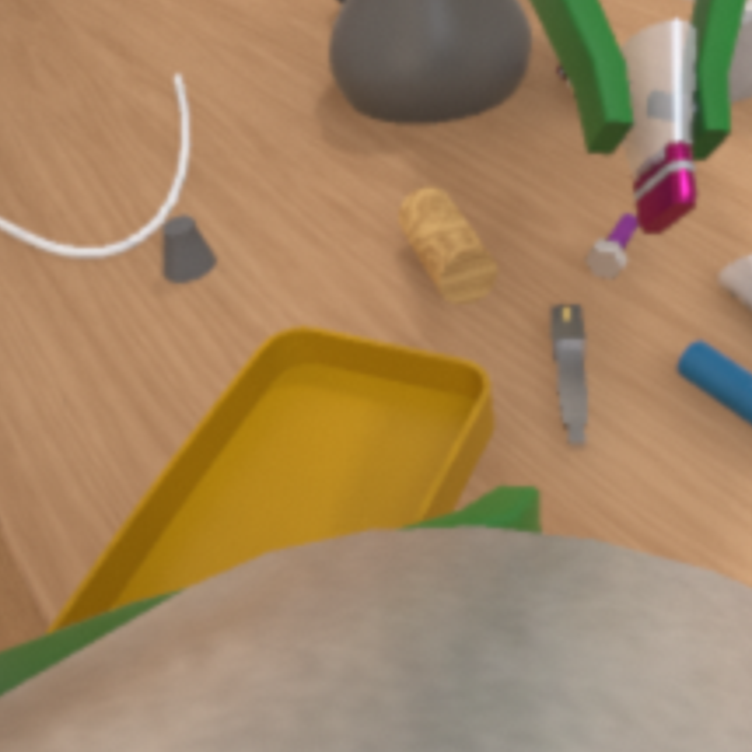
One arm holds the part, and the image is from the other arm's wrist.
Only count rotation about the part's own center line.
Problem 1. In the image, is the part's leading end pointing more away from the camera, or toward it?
Toward

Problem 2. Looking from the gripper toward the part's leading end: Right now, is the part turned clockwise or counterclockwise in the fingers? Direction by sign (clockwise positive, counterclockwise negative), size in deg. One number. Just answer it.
-8
